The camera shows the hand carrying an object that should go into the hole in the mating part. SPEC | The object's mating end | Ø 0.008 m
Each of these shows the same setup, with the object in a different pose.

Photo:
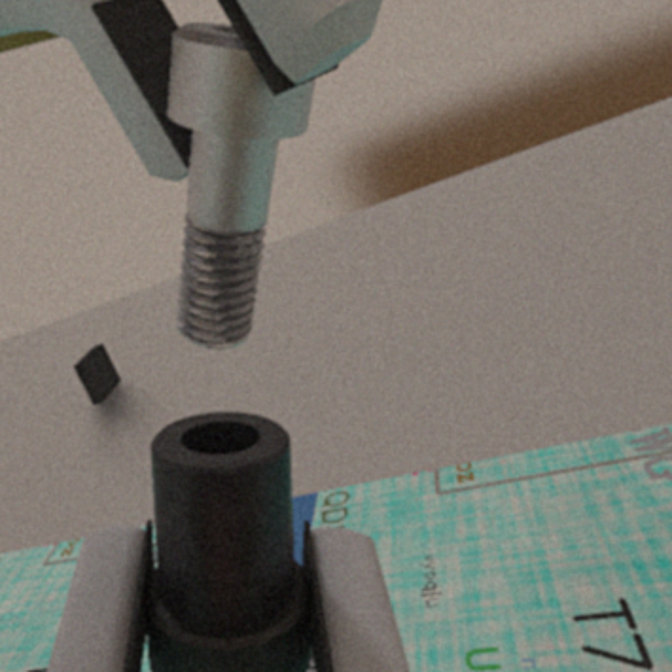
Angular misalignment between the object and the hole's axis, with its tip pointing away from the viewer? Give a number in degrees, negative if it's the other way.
19
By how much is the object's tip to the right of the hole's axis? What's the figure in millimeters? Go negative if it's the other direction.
-0.2
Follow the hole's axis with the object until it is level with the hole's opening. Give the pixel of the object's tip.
[218, 442]

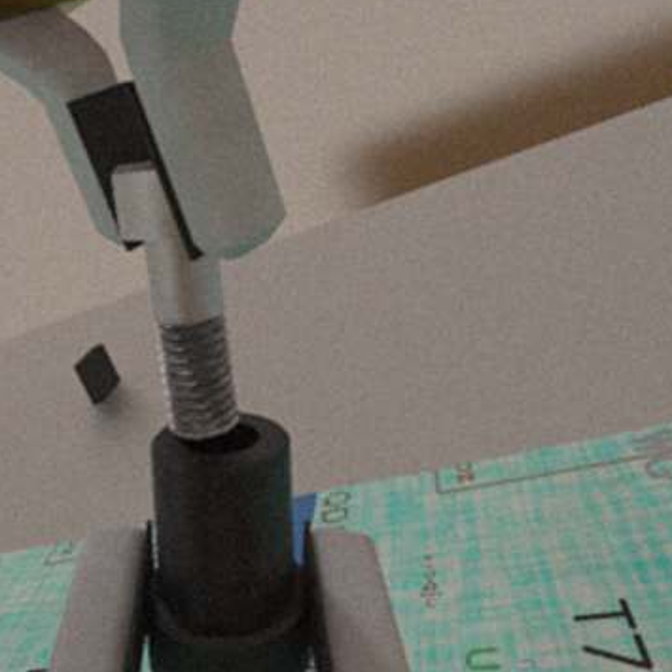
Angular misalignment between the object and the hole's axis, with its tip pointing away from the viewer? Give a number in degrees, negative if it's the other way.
3
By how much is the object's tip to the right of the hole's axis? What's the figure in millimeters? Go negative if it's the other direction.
-1.7
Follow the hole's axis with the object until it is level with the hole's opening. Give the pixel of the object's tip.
[204, 427]
